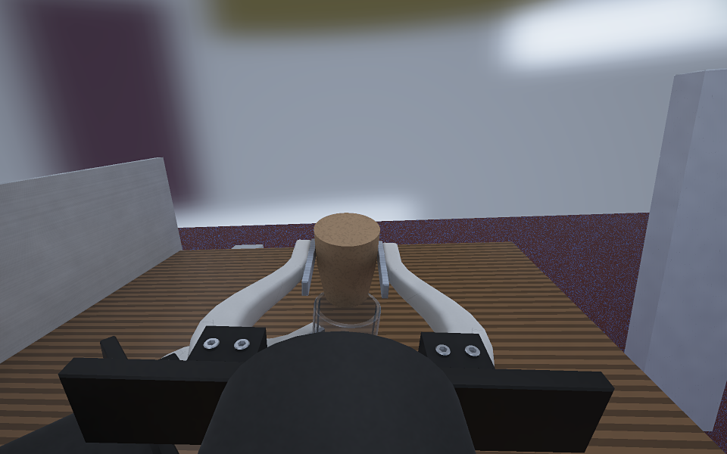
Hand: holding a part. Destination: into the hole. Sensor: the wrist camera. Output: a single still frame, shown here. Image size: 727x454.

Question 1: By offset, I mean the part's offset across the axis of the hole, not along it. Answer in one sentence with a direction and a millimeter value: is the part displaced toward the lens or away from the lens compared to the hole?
It is displaced 7 mm away from the lens.
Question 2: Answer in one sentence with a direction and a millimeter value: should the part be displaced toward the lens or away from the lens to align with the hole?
It should be displaced 7 mm toward the lens.
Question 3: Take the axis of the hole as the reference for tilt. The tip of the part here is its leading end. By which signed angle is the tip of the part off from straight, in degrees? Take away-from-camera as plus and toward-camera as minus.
+7°
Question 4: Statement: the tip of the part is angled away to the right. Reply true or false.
true
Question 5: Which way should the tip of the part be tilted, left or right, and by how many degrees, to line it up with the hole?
Left, 4 degrees
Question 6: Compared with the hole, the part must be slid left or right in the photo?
Right
